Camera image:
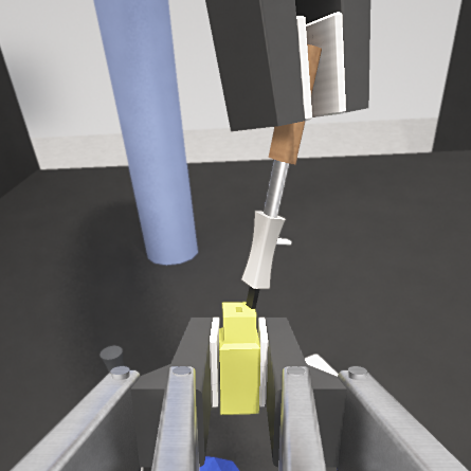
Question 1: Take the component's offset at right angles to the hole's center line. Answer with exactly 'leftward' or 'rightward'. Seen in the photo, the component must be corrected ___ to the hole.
leftward
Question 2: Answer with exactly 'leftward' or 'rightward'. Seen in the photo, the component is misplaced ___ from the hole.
rightward
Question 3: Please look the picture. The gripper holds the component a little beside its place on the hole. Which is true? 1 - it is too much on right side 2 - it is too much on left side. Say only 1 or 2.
1
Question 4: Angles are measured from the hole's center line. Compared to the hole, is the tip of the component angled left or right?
Left.
